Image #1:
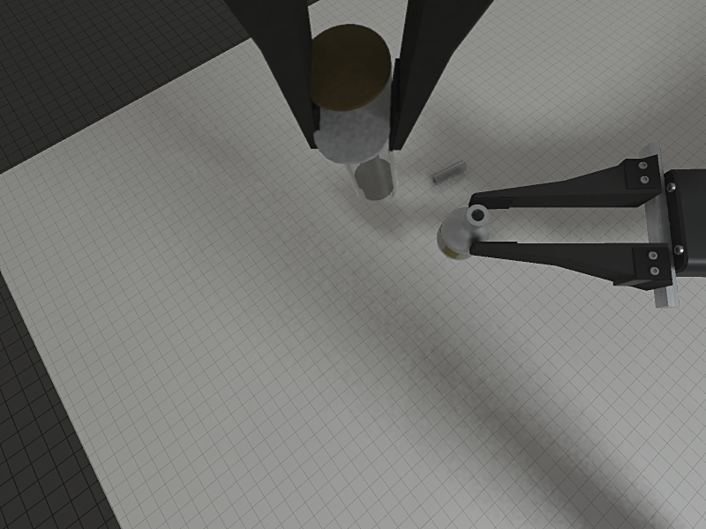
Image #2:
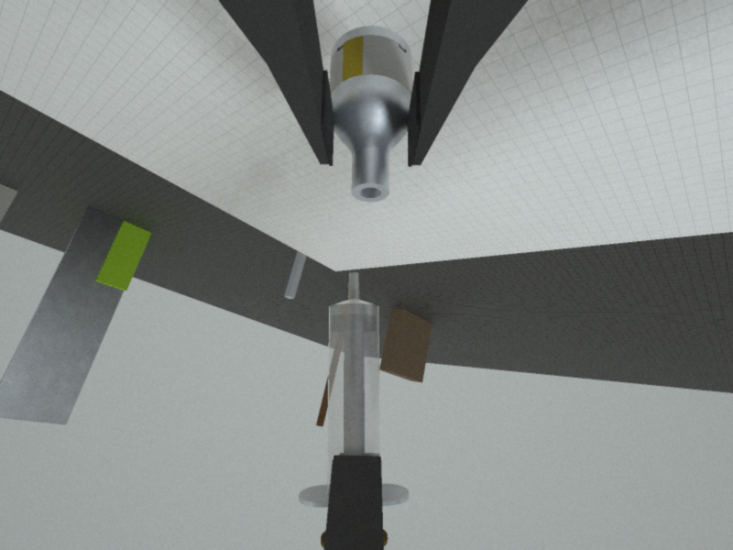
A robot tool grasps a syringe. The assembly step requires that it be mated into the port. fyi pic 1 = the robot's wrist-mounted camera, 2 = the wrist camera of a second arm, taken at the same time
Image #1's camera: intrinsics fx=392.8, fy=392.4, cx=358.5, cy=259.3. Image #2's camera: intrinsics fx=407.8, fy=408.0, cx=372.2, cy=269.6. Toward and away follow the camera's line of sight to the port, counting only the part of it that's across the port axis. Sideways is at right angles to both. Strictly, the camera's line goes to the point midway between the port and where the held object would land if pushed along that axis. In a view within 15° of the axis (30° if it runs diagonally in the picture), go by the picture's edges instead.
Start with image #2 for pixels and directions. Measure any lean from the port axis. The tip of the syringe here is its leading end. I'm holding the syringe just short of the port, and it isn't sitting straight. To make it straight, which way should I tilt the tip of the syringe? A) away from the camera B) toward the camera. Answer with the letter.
A
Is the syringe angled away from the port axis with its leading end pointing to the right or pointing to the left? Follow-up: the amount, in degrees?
Left, 1.1 degrees
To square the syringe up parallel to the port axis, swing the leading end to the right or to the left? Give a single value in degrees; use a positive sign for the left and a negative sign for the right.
-1.1
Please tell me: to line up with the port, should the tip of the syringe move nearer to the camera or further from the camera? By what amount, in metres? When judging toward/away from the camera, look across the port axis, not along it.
Nearer, 0.054 m
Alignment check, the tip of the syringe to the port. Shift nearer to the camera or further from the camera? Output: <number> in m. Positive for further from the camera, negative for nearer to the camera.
-0.054
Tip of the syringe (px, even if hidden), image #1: [379, 194]
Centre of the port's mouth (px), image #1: [477, 215]
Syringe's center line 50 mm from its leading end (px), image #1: [367, 153]
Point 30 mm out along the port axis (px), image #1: [493, 195]
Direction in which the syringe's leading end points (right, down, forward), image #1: [0.14, 0.18, 0.97]
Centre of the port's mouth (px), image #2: [370, 193]
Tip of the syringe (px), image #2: [353, 273]
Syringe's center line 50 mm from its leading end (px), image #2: [354, 392]
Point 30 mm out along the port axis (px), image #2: [369, 282]
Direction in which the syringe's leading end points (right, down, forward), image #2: [-0.01, -0.97, 0.23]
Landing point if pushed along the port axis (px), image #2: [354, 252]
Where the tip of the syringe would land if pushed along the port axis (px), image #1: [379, 201]
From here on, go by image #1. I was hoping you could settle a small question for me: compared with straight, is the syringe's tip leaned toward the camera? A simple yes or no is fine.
No
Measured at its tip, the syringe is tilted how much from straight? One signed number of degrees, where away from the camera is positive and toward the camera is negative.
+2.7°
